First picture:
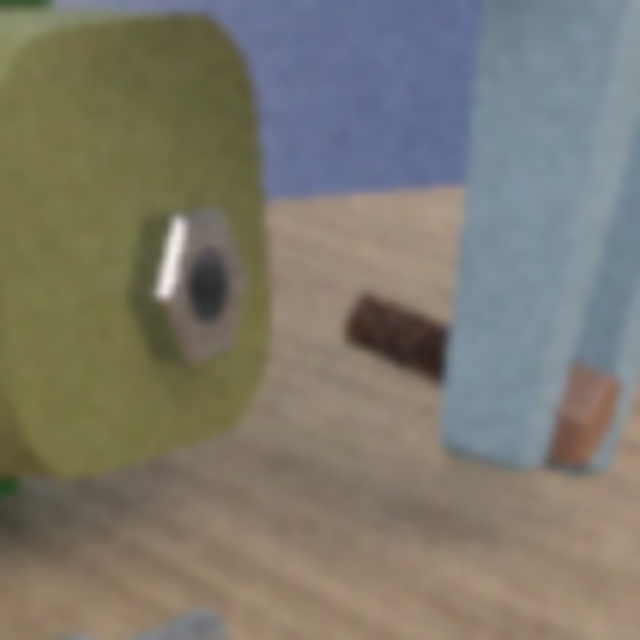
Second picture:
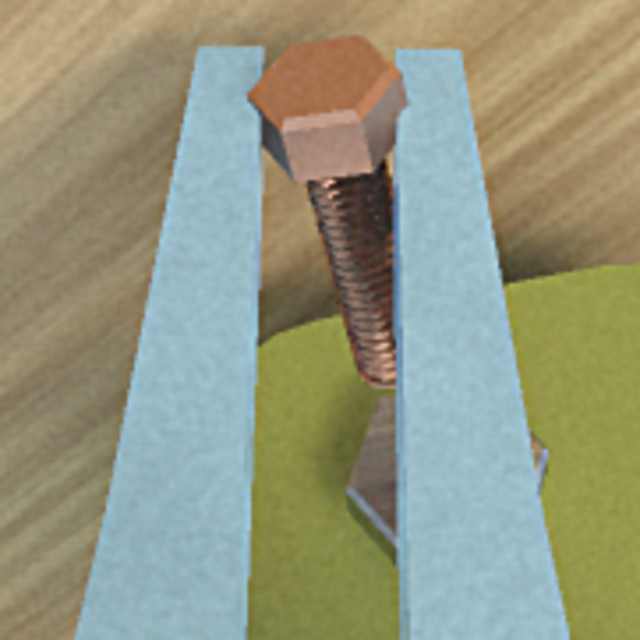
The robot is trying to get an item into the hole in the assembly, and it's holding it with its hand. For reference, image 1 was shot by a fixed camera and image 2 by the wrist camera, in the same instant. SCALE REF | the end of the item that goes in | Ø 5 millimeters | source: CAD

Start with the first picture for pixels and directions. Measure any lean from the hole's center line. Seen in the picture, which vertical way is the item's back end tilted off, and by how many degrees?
Down, 21°

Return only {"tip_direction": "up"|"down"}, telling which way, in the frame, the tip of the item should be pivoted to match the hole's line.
{"tip_direction": "down"}

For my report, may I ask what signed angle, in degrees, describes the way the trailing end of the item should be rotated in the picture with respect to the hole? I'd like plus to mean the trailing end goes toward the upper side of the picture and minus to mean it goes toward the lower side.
+21°

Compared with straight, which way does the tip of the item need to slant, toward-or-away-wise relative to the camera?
Away from the camera

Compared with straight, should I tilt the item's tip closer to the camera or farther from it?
Farther from the camera.

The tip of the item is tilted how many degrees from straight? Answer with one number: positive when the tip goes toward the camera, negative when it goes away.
+10°

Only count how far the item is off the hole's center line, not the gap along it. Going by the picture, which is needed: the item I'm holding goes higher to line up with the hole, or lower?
higher

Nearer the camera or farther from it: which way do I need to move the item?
Nearer the camera.

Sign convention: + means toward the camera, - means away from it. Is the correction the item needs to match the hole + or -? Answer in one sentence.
The correction is +.

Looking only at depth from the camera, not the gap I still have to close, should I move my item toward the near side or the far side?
Toward the near side.
